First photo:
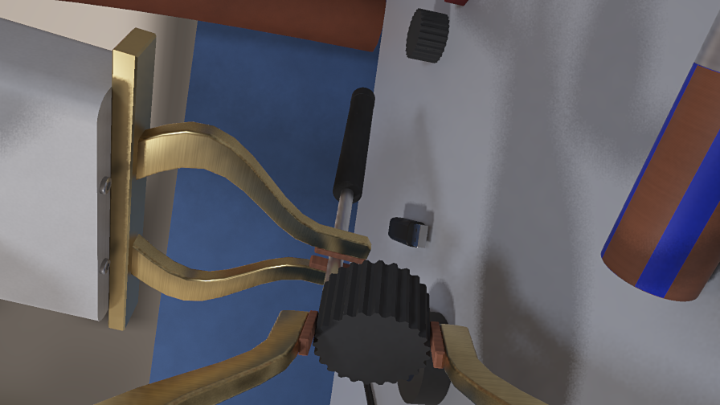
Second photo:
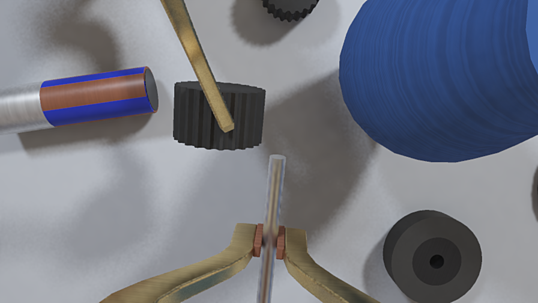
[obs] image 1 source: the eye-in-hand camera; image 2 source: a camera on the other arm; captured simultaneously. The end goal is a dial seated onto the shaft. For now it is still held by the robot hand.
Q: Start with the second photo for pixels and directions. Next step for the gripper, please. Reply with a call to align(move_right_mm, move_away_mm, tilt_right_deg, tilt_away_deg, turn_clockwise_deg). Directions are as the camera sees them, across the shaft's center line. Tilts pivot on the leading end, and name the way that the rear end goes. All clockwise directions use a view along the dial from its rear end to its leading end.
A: align(19.3, -10.7, 0, 0, 0)
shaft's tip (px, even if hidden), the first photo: (324, 328)
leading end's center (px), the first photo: (375, 298)
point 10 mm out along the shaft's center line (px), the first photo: (319, 358)
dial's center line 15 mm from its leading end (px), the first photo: (371, 344)
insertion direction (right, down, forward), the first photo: [0.08, -0.62, 0.78]
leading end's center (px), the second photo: (217, 138)
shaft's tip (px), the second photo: (277, 156)
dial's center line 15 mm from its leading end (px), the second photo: (220, 92)
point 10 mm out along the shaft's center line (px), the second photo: (281, 124)
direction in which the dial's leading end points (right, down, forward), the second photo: [-0.09, 0.96, 0.26]
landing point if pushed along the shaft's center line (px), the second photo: (217, 143)
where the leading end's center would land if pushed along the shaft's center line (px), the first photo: (375, 293)
